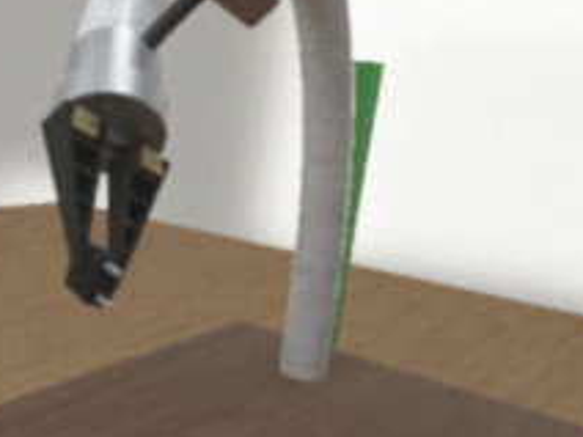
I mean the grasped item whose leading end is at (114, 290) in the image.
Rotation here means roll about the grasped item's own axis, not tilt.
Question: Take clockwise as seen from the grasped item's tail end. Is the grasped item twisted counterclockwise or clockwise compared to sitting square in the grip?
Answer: clockwise
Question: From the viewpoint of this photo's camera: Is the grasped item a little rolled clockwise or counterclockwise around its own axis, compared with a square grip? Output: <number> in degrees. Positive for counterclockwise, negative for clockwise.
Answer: +14
